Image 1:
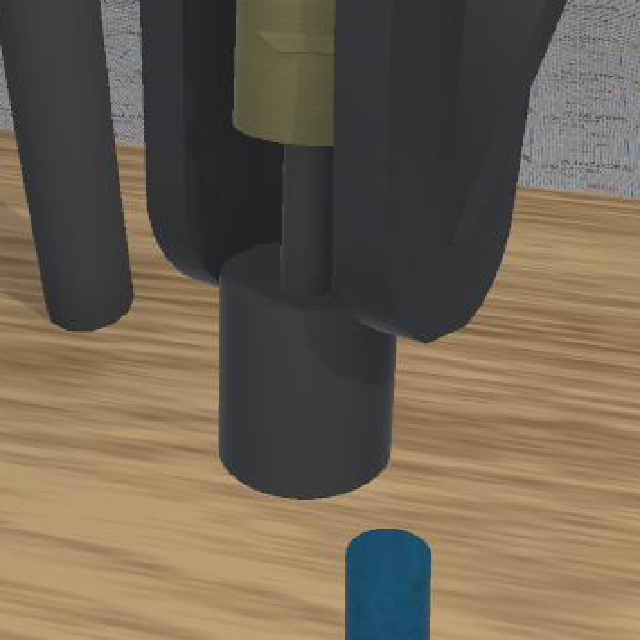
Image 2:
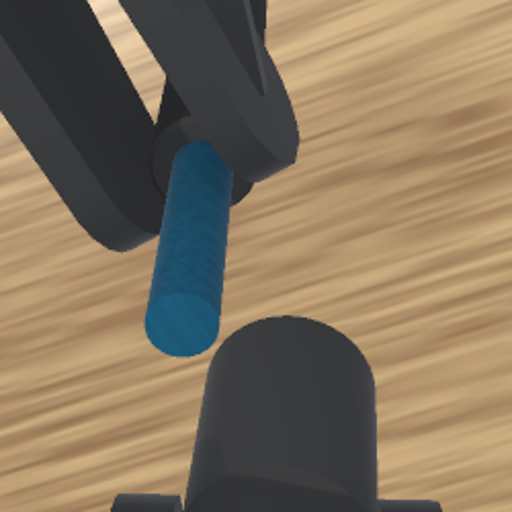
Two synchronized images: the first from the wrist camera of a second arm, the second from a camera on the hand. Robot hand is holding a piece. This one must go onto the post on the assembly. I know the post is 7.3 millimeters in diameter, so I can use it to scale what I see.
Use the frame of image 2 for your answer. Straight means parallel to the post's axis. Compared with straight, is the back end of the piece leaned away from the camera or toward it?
Toward the camera
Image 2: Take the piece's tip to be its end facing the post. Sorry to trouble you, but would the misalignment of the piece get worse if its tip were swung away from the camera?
Yes
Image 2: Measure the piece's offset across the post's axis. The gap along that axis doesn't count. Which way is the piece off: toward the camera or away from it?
Away from the camera, 2 mm.
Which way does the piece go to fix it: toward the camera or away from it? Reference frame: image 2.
Toward the camera, 2 mm.
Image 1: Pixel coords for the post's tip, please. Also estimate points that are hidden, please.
x=388, y=553
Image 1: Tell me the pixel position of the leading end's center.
x=305, y=448
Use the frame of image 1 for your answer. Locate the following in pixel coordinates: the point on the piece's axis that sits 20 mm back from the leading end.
x=311, y=242
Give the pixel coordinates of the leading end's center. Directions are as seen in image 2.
x=290, y=388
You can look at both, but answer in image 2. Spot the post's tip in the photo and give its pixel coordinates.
x=181, y=325
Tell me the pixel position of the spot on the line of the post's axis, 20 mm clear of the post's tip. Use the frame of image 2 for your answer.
x=158, y=504
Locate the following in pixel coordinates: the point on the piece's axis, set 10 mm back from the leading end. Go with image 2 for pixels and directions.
x=283, y=475
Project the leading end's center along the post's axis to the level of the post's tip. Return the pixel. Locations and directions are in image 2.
x=290, y=347
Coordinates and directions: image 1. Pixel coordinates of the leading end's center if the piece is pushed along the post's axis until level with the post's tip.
x=305, y=501
